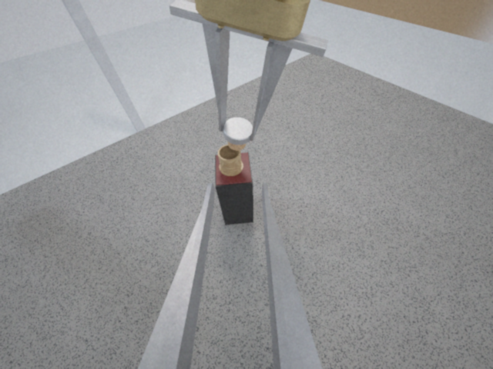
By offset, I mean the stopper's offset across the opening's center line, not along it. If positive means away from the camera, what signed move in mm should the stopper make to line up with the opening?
-3.8 mm

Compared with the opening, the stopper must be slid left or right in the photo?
Left

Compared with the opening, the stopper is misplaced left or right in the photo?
Right

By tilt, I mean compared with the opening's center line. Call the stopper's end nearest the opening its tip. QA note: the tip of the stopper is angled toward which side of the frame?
Left

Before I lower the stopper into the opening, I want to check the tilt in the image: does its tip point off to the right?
No

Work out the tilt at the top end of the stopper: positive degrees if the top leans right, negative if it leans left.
+7°

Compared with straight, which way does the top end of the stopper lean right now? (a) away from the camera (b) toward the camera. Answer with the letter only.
b

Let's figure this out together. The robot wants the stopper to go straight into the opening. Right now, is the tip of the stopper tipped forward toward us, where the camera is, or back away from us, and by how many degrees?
Back away from us, 8 degrees.

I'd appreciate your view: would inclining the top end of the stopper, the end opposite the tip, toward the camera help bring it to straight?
No
